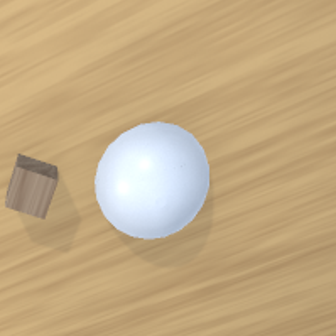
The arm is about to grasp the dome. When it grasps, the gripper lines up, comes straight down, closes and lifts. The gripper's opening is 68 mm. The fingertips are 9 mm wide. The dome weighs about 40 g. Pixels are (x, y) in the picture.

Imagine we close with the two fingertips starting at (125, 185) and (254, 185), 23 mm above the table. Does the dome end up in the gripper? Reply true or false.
false
